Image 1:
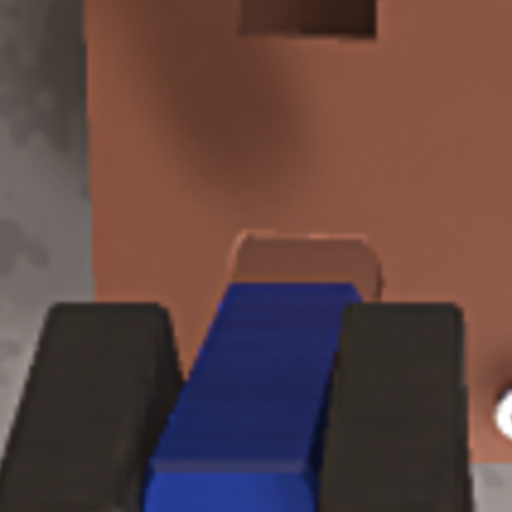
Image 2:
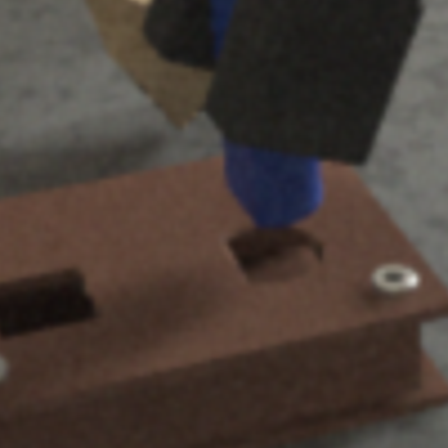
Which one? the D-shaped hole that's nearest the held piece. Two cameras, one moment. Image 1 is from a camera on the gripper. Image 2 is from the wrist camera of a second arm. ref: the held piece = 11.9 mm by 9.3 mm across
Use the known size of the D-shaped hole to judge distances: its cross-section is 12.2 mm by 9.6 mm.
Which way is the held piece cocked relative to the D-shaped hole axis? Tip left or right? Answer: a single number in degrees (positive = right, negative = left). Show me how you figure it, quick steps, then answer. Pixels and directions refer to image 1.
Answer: Tip at (293, 319)
20 mm back along its center line: (252, 446)
If it were straight, that would be at (252, 446)
The difference has a component of 0.0 px right
At about 14.71 px/mm, that's 0.0 / 14.71 = 0.0 mm
Its back end leans asin(0.0 / 20) = 0° that way
=> 0
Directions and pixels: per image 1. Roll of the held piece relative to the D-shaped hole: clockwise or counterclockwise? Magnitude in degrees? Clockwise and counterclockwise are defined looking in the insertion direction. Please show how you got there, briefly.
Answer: Across its tip, its midline runs from (227, 319) to (359, 319)
Matched to the D-shaped hole, that would run from (227, 316) to (359, 322)
So it's rolled about 3° counterclockwise
=> Counterclockwise, 3°
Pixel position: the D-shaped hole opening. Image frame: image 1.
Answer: (304, 279)
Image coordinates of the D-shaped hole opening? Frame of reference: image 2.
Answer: (265, 253)
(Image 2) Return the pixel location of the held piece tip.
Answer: (269, 204)
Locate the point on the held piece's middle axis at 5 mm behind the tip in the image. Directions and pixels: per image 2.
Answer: (267, 163)
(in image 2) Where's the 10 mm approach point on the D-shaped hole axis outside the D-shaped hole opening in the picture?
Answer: (261, 175)
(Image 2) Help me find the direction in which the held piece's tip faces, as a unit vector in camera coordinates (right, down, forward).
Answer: [0.03, 0.74, 0.67]
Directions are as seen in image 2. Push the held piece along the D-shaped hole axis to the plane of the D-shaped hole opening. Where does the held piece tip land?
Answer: (271, 252)
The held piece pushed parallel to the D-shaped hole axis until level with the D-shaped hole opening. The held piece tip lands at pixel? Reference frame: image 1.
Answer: (304, 287)
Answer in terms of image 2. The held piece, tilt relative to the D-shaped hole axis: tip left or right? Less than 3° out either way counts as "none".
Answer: none
